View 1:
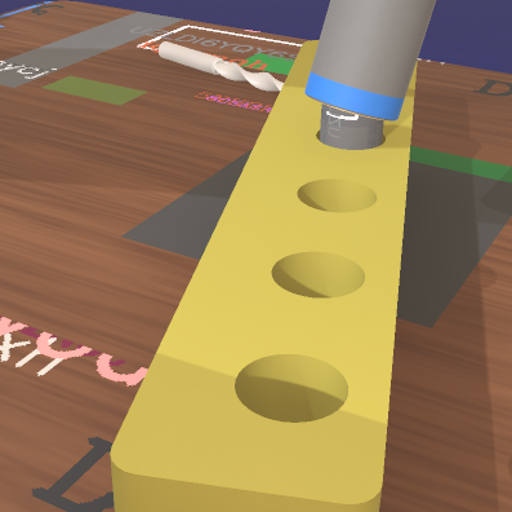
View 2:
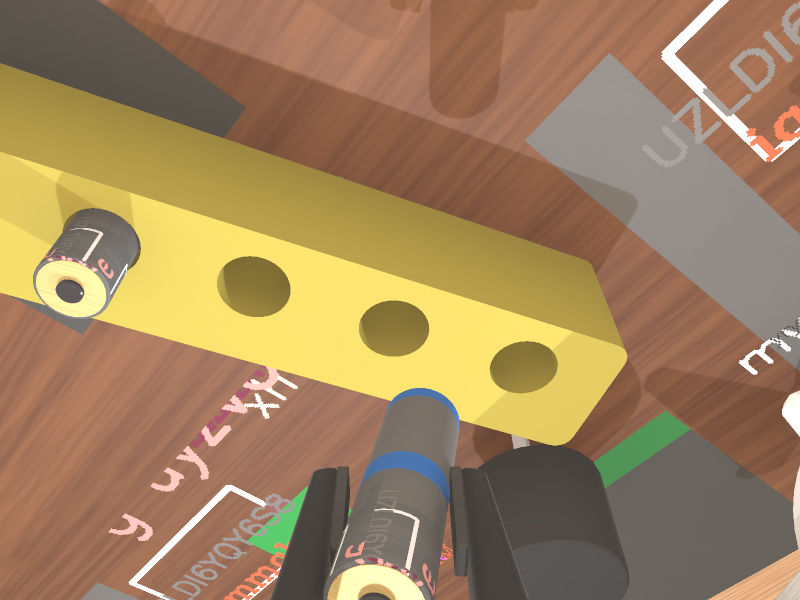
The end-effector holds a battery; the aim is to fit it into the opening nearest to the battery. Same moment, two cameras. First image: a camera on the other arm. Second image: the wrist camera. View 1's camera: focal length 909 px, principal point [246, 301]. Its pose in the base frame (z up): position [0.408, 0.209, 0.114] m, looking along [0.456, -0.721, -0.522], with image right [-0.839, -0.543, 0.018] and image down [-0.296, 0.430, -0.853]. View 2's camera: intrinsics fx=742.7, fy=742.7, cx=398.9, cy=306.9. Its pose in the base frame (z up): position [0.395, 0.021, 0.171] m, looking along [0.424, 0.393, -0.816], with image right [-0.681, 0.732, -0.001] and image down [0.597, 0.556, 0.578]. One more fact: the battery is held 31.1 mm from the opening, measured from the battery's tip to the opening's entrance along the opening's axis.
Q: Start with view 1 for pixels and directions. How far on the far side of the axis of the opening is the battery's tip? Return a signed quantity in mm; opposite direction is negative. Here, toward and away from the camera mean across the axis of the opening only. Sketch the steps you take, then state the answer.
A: View 1: tip at [350, 107], opening at [318, 273]
View 2: tip at [422, 421], opening at [394, 329]
Let g be the gap along the axis, d the offset away from view 1's camera, and s the offset to the right in view 1
s ≈ 3.1 mm
In view 1 it looks 24.6 mm out along the axis: 0.87 g + 0.49 d - 0.01 s = 24.6
In view 2 it looks 5.6 mm across the axis (right is positive): -0.96 d + 0.27 s = 5.6
Solving: g = 31.1 mm, d = -5.0 mm
=> -5.0
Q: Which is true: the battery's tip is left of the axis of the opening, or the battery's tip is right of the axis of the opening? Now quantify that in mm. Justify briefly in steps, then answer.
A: Tip at [350, 107], opening at [318, 273]
Gap along the axis ≈ 31.1 mm
Pushed straight in, it lands at [335, 289]
Its miss has a component of 18.8 px right
Scale that way ≈ 6.0 px/mm
Offset = 18.8 / 6.0 = 3.1 mm
=> right, 3.1 mm
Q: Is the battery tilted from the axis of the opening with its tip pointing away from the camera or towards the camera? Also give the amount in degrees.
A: towards, 13°
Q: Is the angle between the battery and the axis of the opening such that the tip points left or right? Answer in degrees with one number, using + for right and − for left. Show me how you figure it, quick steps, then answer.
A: Tip at [350, 107]
10 mm back along its center line: [371, 39]
If it were straight, that would be at [355, 39]
The difference has a component of 15.4 px right
At about 7.07 px/mm, that's 15.4 / 7.07 = 2.2 mm
Its back end leans asin(2.2 / 10) = 13° that way, so its tip points left
=> -13
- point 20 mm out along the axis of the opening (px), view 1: [325, 163]
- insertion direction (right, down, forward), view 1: [-0.02, 0.85, 0.52]
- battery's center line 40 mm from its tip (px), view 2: [389, 556]
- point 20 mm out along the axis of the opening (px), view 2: [393, 388]
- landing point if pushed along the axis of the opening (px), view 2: [418, 323]
